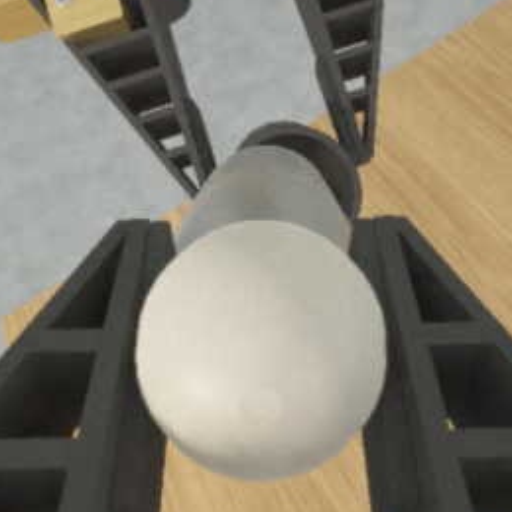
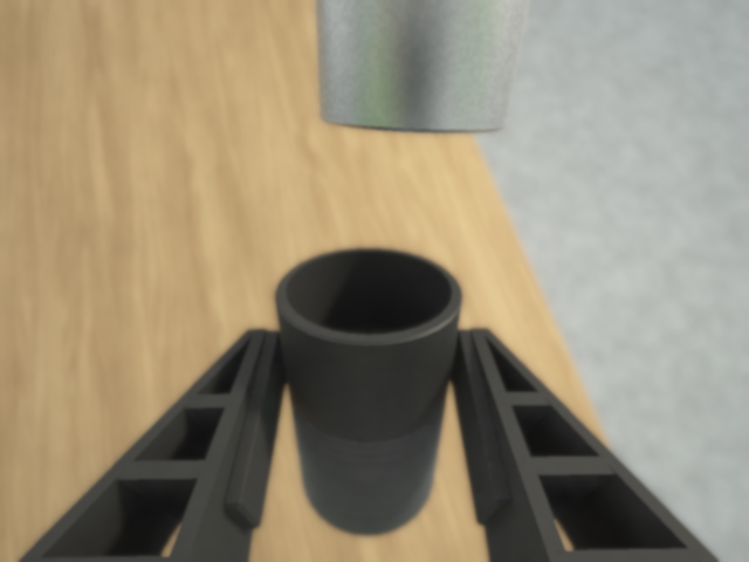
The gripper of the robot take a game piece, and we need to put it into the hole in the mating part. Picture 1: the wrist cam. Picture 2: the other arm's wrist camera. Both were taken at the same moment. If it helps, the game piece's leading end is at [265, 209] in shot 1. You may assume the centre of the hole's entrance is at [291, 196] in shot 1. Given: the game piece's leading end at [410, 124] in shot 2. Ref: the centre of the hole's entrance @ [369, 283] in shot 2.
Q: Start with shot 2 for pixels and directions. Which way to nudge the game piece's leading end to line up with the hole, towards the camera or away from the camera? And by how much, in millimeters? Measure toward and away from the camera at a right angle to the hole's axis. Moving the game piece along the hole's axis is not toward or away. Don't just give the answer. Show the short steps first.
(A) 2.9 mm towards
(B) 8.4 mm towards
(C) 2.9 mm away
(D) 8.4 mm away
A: Leading end at [410, 124], hole at [369, 283]
Gap along the axis ≈ 26.5 mm
Pushed straight in, it lands at [401, 293]
Its miss has a component of 8.5 px towards the camera
Scale that way ≈ 2.94 px/mm
Offset = 8.5 / 2.94 = 2.9 mm
So: C
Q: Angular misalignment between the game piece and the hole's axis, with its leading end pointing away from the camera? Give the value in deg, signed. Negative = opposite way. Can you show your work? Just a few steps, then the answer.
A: If it were straight, the game piece would be seen about 84° from end-on
It's seen about 86° from end-on
Its tail end leans 86 - 84 = 2° away from the camera, so its leading end points towards the camera
So: -2
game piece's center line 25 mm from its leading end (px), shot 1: [264, 243]
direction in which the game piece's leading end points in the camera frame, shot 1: [-0.01, -0.11, 0.99]
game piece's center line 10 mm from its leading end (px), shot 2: [417, 34]
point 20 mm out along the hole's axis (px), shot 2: [369, 168]
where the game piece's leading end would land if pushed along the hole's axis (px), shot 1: [264, 190]
